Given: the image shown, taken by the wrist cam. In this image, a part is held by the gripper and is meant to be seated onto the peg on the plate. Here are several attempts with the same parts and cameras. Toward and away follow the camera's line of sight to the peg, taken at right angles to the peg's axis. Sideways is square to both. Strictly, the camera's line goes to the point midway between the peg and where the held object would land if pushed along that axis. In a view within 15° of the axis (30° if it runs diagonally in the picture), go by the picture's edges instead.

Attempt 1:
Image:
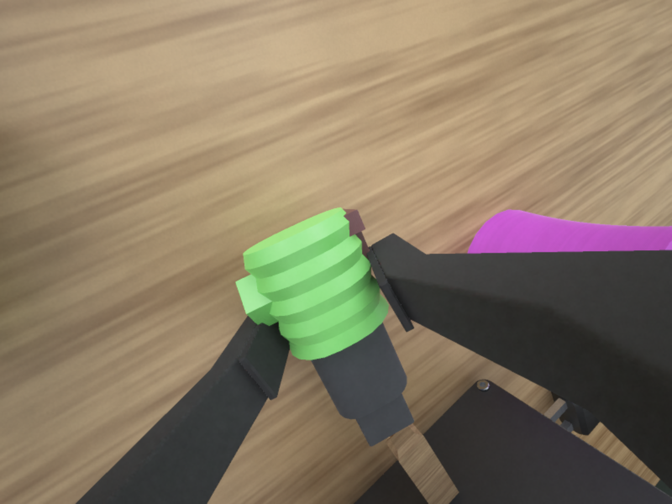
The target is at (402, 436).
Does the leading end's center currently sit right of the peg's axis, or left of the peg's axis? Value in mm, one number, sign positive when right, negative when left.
-1.6

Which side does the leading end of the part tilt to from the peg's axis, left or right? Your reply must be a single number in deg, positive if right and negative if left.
-7

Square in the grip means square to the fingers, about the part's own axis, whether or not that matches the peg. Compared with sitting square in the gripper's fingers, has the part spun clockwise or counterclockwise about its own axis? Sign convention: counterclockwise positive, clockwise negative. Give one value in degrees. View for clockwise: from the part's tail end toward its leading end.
12
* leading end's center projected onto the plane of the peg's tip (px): (398, 438)

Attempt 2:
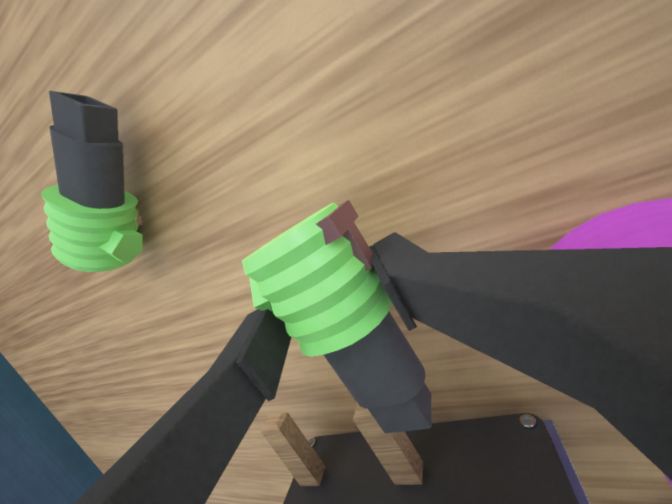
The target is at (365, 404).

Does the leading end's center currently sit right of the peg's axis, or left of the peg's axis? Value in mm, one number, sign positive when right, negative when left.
12.3

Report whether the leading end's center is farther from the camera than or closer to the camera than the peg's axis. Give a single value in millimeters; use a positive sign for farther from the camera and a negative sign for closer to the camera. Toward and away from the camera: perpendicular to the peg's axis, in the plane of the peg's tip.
-17.9

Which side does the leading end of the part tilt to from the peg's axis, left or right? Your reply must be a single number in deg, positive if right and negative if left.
2

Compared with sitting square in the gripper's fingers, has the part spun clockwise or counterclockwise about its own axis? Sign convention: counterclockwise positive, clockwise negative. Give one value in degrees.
-19
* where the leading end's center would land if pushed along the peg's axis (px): (409, 414)

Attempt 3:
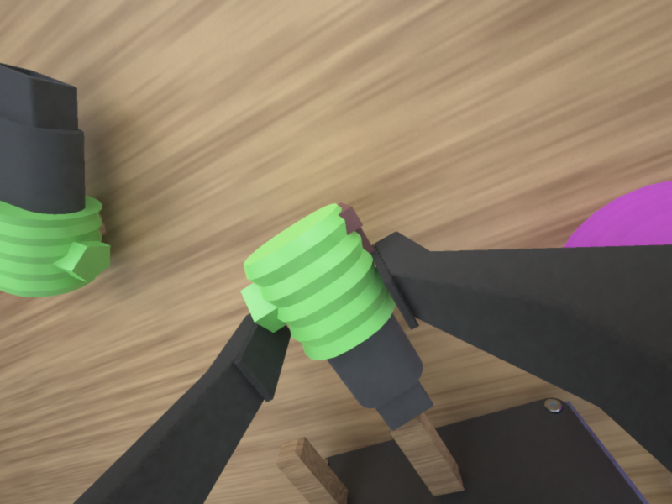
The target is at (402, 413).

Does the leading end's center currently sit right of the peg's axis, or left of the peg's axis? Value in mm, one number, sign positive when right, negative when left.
3.3

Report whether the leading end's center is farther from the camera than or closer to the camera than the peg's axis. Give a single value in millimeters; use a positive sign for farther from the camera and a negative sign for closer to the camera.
-1.3

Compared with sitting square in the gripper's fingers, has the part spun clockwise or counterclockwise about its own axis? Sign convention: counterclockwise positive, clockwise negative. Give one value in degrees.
8
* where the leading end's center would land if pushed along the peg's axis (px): (410, 411)

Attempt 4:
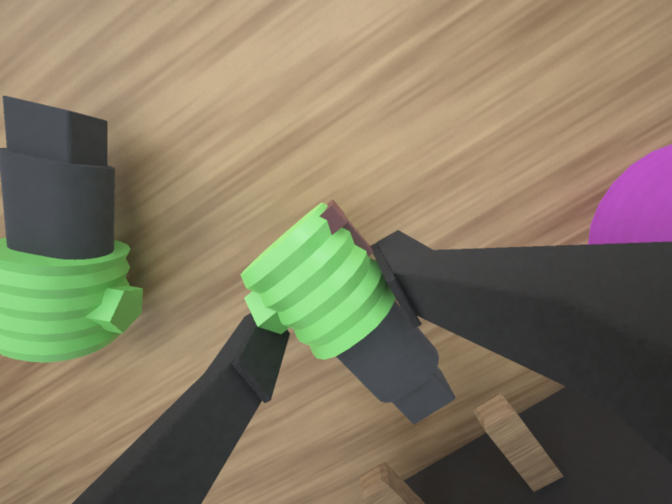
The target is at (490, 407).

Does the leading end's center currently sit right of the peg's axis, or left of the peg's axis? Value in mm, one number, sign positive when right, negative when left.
-15.4

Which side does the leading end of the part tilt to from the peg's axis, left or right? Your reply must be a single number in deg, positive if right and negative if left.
2

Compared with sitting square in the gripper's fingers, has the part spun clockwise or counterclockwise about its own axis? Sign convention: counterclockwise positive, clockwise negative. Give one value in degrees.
0
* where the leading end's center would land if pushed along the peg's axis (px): (454, 428)

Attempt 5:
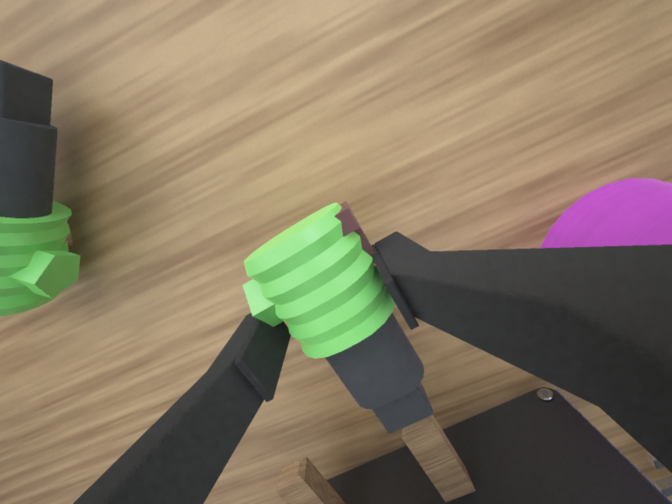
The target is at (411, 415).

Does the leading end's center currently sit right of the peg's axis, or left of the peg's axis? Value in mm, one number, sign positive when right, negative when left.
0.0

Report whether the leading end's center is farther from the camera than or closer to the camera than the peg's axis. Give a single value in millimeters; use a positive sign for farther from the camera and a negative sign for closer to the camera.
0.0

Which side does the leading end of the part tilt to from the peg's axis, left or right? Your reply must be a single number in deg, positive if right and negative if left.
0

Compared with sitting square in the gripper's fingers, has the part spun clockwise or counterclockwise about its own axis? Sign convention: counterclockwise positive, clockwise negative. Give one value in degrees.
0
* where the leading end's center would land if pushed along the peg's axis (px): (411, 415)

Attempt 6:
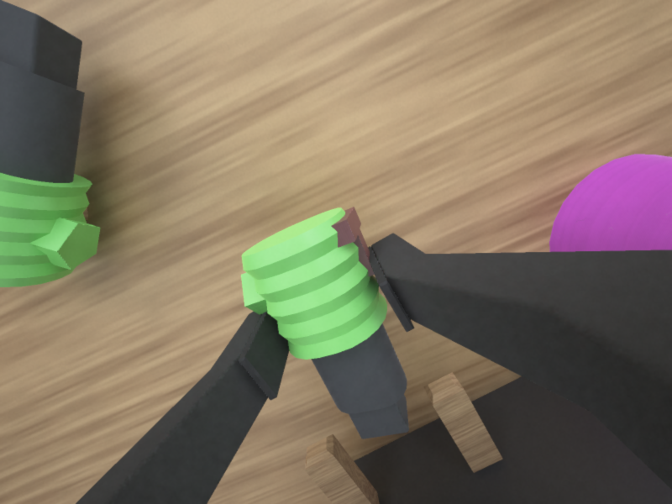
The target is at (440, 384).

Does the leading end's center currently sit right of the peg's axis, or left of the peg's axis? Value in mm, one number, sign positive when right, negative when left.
-24.8

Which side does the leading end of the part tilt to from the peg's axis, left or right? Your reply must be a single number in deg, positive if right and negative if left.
-7

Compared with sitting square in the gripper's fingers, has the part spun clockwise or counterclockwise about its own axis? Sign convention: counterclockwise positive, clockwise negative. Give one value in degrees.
-10
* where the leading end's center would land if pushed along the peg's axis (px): (386, 420)

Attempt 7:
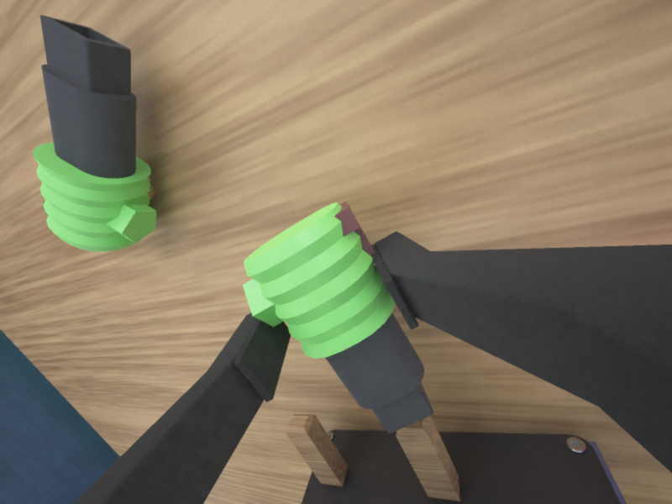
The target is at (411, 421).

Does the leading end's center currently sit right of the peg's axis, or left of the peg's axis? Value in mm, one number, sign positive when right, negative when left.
0.6

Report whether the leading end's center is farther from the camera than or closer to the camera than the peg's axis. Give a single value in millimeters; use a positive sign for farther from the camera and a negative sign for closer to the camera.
-1.5

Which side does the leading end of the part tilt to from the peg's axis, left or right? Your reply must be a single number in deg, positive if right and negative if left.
5

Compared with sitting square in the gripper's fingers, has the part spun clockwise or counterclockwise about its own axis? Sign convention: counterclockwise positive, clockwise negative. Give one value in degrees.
0
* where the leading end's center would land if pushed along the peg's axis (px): (414, 424)

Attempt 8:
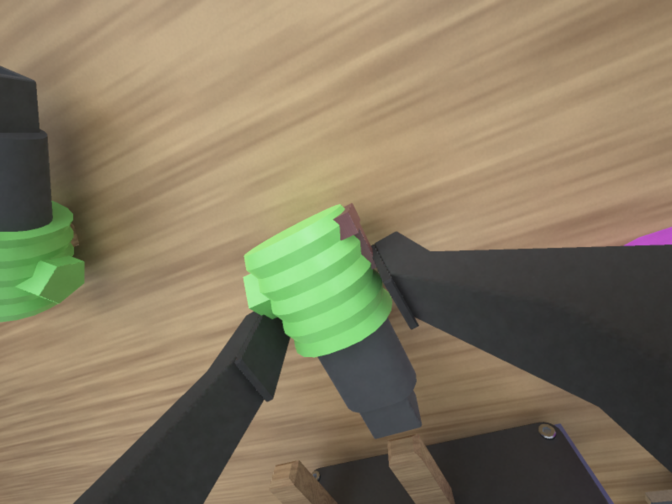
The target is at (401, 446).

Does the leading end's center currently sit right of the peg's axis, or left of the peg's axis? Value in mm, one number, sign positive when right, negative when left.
4.4

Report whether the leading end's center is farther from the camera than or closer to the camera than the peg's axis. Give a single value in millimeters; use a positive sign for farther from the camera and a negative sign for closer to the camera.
1.1

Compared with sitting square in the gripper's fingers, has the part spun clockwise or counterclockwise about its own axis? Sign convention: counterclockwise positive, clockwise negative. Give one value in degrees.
-7
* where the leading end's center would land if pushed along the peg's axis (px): (409, 436)
